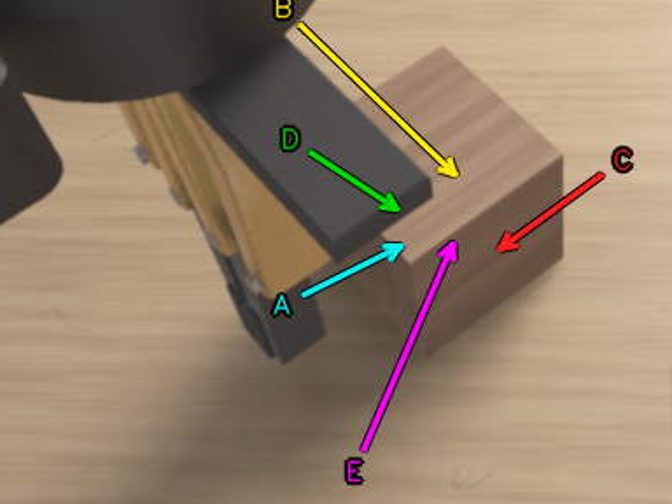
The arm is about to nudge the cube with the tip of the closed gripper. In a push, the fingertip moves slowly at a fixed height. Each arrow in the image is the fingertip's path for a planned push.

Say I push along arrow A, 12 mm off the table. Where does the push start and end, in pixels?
From [304, 294] to [400, 246]

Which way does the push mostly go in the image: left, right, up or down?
right

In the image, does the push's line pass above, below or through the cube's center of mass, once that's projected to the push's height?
Through it

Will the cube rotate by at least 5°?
No
